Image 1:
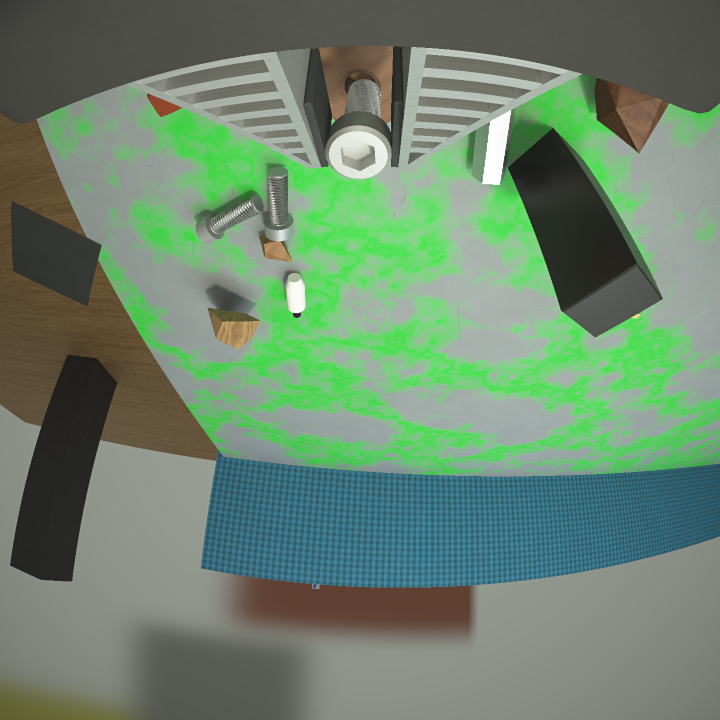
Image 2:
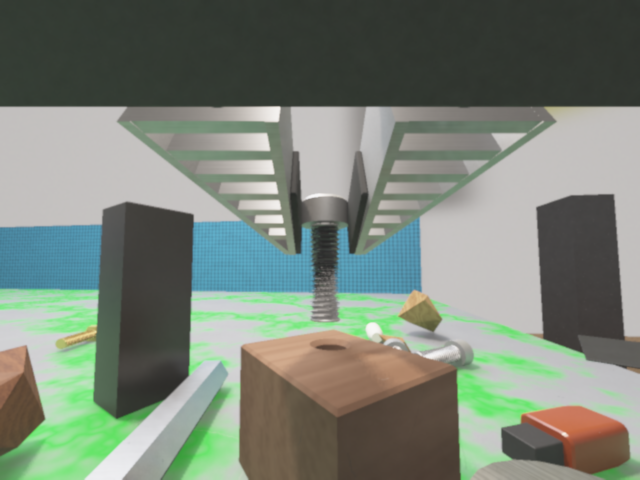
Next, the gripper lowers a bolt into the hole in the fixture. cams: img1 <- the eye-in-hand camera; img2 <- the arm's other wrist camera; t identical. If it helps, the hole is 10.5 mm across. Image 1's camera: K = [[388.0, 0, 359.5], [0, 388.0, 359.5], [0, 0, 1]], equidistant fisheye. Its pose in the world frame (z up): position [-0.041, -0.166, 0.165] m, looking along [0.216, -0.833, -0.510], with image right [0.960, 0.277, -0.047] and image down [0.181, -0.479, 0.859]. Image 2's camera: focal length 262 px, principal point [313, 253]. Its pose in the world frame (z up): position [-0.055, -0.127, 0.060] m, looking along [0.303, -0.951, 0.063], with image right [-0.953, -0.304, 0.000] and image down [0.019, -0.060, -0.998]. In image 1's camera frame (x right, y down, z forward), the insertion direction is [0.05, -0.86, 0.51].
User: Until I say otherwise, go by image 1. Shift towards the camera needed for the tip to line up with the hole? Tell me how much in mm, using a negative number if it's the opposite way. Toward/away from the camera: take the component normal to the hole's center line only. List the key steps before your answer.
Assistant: Image 1: tip at [364, 92], hole at [360, 87]
Image 2: tip at [325, 320], hole at [330, 343]
Let g be the gap along the axis, d the offset away from image 1's camera, and s the offset to the right in image 1
s ≈ 1.6 mm
In image 1 it looks 1.2 mm out along the axis: 0.33 g + 0.94 d - 0.02 s = 1.2
In image 2 it looks 7.1 mm out along the axis: 0.96 g + 0.27 d + 0.02 s = 7.1
Solving: g = 7.8 mm, d = -1.4 mm
So: -1.4
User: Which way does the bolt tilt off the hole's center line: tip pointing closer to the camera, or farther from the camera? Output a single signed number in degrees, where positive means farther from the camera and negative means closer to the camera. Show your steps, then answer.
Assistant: If it were straight, the bolt would be seen about 20° from end-on
It's seen about 23° from end-on
Its tail end leans 23 - 20 = 3° farther from the camera, so its tip points closer to the camera
So: -3
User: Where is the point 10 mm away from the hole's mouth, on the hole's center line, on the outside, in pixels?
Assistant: [358, 97]
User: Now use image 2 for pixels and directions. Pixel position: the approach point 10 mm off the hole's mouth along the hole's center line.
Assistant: [330, 312]
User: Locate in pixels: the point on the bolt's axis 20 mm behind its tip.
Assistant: [324, 258]
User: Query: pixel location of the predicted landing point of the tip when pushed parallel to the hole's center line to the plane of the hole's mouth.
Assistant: [325, 344]
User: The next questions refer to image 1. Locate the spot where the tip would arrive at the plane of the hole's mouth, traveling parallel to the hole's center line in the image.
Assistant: [365, 84]
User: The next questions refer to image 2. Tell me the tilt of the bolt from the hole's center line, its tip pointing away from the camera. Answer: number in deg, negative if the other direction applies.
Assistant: -3
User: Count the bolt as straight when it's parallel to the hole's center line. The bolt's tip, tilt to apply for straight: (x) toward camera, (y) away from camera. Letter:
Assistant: y
